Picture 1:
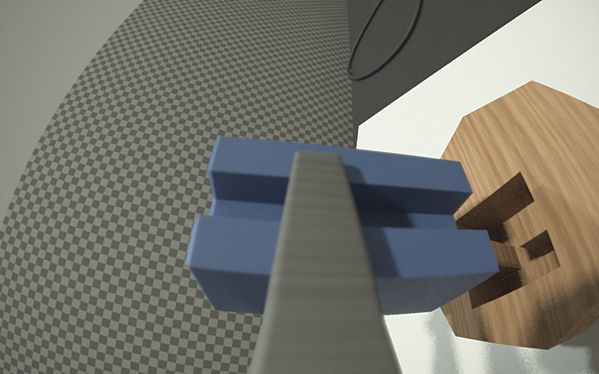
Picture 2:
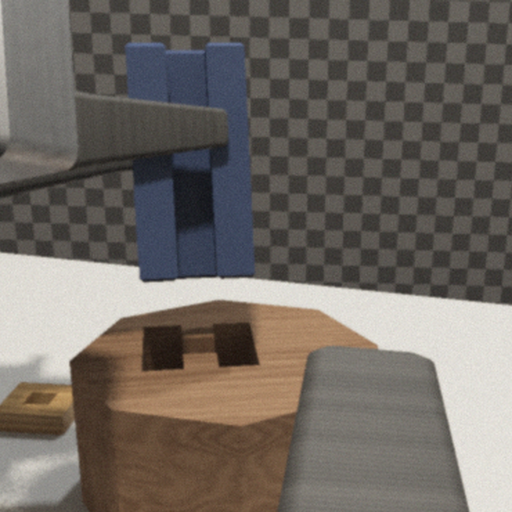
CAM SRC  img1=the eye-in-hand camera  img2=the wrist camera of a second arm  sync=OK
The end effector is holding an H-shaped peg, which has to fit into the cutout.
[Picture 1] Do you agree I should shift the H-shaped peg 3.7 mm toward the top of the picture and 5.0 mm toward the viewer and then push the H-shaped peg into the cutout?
Not yet. Swing the H-shaped peg's rear end 10.6° toward the top of the picture and 12.8° toward the viewer, pivoting on its leading end. Then make that move, and slide it straight in.

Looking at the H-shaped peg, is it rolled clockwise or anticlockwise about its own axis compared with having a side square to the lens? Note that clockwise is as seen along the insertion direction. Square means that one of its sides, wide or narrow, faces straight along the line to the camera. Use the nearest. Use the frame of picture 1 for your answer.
anticlockwise

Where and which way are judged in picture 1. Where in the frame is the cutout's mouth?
(499, 242)

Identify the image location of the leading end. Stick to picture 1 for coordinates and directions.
(451, 241)

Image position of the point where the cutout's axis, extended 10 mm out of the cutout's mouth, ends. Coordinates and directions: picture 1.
(485, 238)

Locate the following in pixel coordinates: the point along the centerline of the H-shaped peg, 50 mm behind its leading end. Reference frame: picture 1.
(294, 237)

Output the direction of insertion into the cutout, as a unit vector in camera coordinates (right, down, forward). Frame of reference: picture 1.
[0.92, 0.26, 0.30]

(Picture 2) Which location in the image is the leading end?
(196, 278)

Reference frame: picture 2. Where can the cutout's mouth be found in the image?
(199, 345)

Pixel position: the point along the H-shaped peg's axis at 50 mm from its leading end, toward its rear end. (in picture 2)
(188, 126)

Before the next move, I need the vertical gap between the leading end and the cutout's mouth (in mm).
21.9 mm

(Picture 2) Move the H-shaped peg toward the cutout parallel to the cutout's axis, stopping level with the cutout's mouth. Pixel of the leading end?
(198, 338)

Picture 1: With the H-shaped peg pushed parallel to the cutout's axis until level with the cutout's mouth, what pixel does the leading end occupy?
(486, 249)
